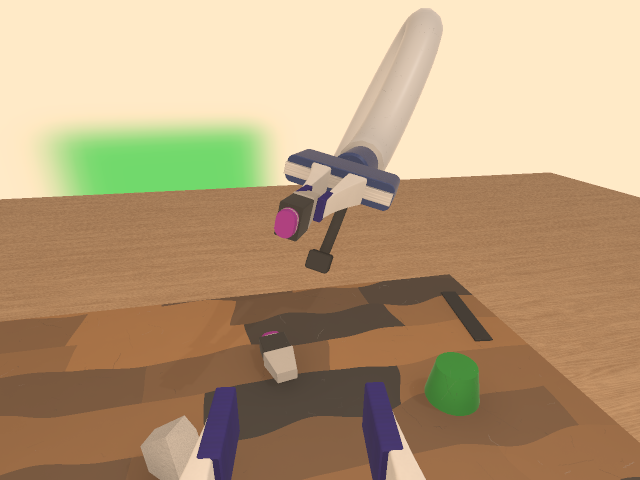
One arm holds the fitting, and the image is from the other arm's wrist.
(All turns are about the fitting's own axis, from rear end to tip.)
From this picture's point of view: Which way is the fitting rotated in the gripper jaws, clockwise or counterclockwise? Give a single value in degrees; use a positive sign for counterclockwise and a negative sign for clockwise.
0
